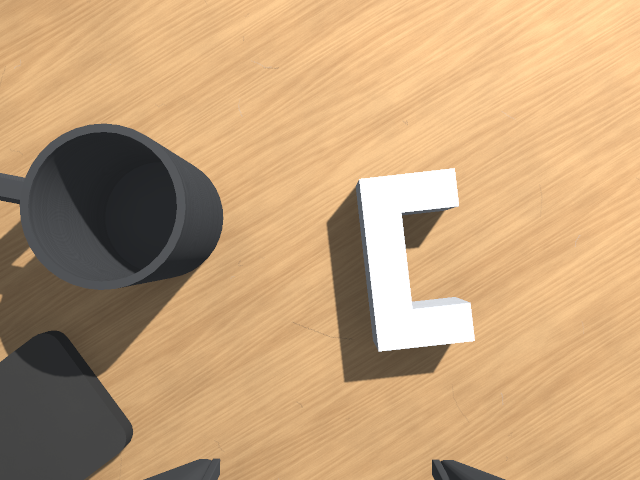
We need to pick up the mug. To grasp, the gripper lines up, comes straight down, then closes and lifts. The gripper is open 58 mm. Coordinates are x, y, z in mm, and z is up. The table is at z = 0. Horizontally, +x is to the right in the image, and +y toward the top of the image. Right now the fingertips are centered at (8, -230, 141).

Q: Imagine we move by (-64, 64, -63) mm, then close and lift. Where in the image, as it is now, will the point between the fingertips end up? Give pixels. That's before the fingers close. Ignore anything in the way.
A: (166, 238)

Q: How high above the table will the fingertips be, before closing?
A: 78 mm

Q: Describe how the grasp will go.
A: The fingers miss it, and close on air.
